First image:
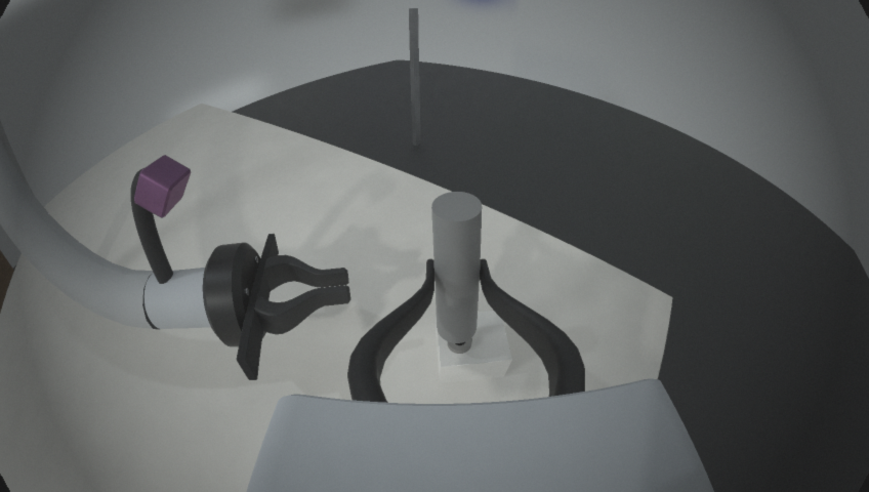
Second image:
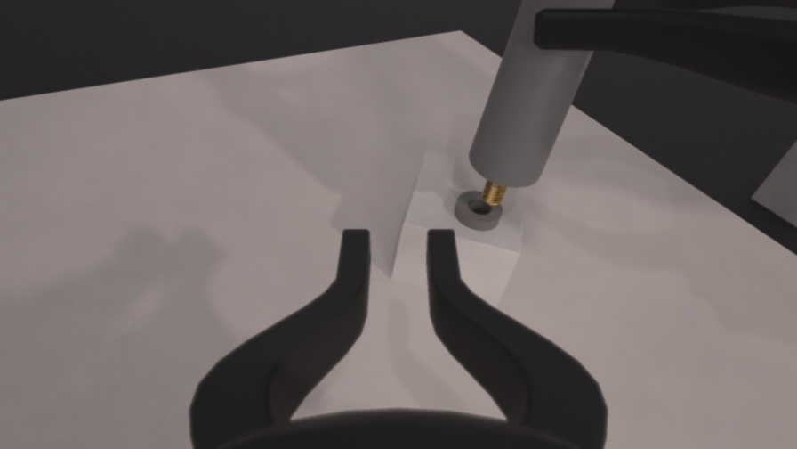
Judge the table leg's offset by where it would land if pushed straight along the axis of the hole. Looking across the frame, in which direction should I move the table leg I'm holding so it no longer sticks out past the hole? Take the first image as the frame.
To the right.
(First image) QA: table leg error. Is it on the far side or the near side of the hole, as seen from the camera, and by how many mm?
Near side, 3.4 mm
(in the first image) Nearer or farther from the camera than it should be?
nearer
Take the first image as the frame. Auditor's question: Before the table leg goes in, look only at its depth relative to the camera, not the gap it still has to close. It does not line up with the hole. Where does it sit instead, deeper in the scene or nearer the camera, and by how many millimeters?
Nearer the camera, 3.4 mm
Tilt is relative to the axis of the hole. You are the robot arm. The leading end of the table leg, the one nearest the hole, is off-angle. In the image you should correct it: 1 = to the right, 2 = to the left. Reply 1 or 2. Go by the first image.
2
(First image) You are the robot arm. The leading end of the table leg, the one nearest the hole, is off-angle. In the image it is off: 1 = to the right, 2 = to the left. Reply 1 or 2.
1
